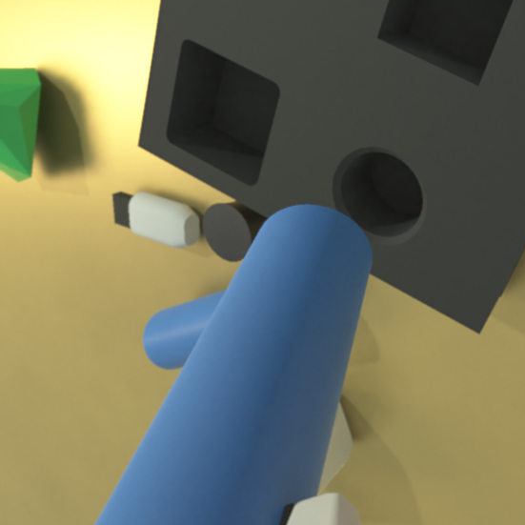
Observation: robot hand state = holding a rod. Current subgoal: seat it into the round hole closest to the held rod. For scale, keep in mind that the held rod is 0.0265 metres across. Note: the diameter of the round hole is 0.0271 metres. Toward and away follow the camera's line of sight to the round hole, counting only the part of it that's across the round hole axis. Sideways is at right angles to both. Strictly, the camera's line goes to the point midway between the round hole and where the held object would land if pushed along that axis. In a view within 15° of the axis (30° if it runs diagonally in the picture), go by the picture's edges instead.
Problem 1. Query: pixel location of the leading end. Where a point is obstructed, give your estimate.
(316, 249)
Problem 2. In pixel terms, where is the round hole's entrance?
(378, 197)
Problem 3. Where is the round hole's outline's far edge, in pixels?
(348, 219)
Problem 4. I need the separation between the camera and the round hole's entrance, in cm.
17.8 cm
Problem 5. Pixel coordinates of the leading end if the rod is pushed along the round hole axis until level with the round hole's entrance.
(391, 193)
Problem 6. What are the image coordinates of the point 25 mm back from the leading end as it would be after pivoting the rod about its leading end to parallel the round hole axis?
(248, 300)
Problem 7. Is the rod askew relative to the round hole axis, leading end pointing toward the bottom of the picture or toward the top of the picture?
up
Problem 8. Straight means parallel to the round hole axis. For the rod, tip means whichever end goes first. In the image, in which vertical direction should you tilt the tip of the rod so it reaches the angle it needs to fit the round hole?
Down
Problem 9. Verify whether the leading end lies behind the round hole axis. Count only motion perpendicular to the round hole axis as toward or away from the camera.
no
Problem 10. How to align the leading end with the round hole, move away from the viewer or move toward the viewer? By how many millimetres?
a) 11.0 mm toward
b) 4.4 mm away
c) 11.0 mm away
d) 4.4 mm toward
b
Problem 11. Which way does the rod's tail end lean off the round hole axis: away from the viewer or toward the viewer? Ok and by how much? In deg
7.4° toward
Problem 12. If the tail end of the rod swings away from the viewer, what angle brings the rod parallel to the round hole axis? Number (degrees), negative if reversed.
7.4
